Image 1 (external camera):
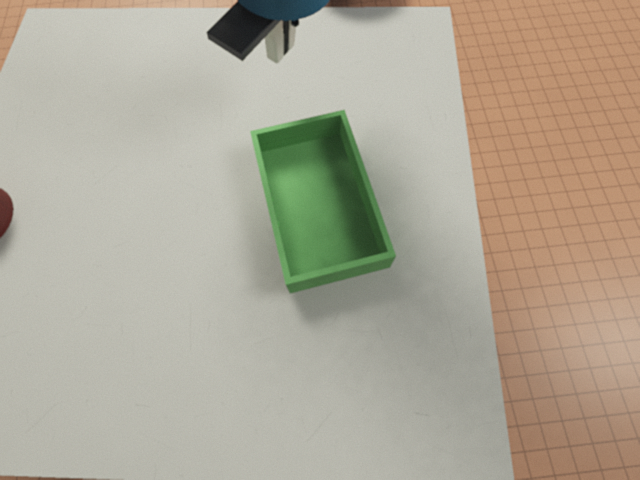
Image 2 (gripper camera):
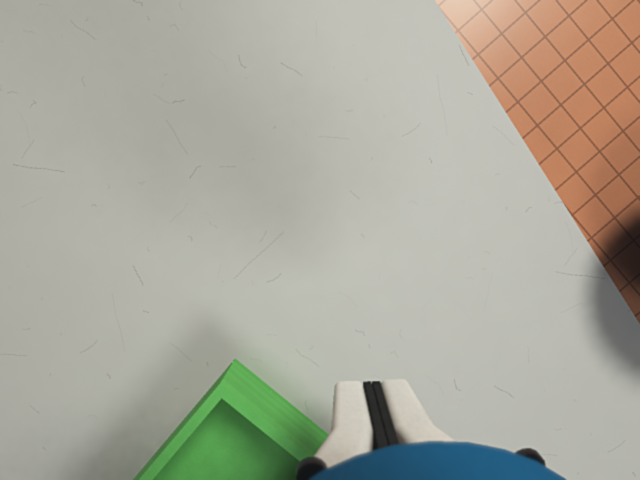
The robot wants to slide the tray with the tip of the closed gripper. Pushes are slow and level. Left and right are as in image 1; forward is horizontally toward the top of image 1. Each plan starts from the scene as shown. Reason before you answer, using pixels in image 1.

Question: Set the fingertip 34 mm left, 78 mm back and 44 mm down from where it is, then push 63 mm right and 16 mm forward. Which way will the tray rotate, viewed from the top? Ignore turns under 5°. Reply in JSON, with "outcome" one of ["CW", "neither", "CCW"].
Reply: Center of mass: (318, 200)
Path: (238, 180) to (324, 159)
Looking along the push, its line passes 32 mm left of the center of mass.
Pushing on the left turns it clockwise.
Answer: {"outcome": "CW"}

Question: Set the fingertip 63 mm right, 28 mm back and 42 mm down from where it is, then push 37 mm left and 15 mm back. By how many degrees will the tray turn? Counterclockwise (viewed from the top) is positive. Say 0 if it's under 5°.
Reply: Center of mass: (318, 200)
Path: (367, 120) to (320, 137)
Looking along the push, its line passes 49 mm right of the center of mass.
Pushing on the right turns it counterclockwise.
Answer: 20

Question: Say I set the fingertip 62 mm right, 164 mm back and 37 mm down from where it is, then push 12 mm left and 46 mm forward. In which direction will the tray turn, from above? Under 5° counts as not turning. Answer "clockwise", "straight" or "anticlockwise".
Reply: Center of mass: (318, 200)
Path: (375, 292) to (354, 226)
Looking along the push, its line passes 18 mm right of the center of mass.
Pushing on the right turns it counterclockwise.
Answer: anticlockwise
